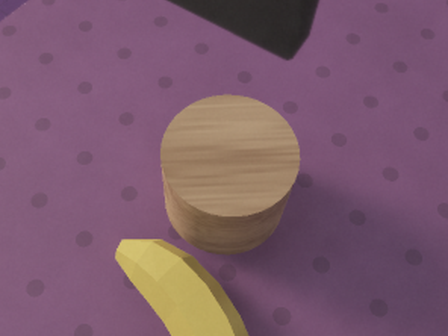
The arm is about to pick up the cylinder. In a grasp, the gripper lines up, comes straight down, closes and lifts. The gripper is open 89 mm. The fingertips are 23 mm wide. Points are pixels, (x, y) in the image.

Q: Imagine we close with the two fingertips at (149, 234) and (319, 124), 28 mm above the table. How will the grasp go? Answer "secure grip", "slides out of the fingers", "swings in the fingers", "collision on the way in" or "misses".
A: secure grip
